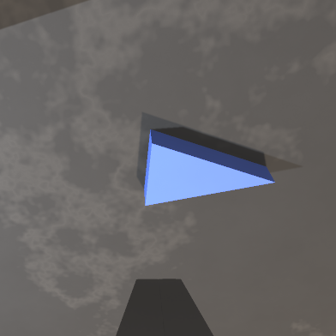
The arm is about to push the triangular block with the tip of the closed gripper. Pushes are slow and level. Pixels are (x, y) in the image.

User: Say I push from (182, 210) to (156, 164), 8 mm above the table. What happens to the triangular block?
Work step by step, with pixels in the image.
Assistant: In the image, it goes mostly up.
The center of mass is at (188, 170).
The push's line passes left of the center of mass.
Pushing up, left of the center of mass, turns it clockwise.
Answer: It slides, and turns clockwise by about 35° (seen from above).
